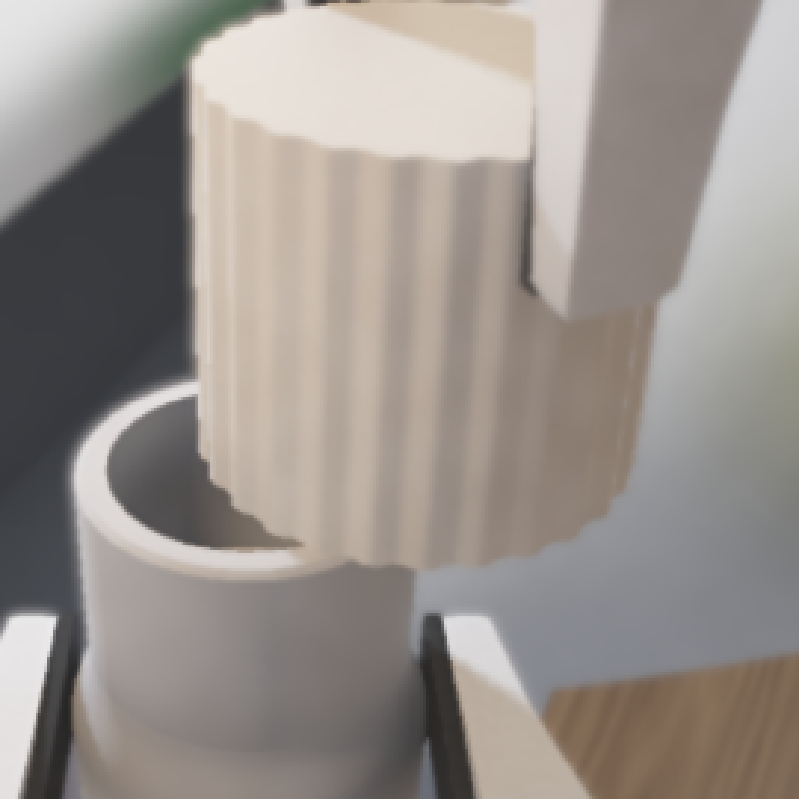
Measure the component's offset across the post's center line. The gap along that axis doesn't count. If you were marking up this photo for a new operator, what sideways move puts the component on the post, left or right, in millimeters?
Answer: Left, 9.5 mm

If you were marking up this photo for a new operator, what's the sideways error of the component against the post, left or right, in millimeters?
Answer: Right, 9.5 mm

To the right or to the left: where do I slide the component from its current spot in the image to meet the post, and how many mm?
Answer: To the left, 9.5 mm

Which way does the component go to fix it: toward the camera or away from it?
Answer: Toward the camera, 3.4 mm.
